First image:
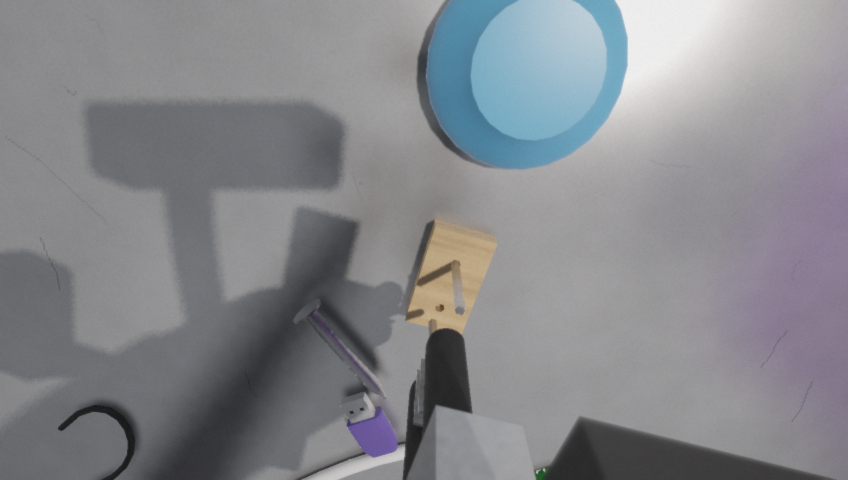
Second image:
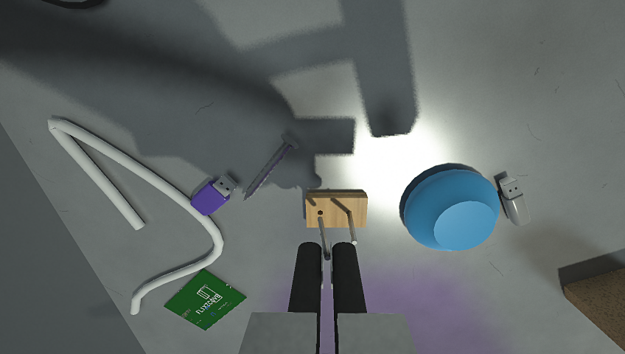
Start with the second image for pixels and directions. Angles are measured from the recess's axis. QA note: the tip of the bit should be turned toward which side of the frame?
Right
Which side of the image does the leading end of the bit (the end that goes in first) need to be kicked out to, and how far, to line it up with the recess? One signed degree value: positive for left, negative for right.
-8°
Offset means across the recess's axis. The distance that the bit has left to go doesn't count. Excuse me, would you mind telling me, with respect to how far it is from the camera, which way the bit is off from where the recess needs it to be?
Too near the camera
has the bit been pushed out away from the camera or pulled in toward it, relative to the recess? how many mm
pulled in toward the camera, 2.9 mm
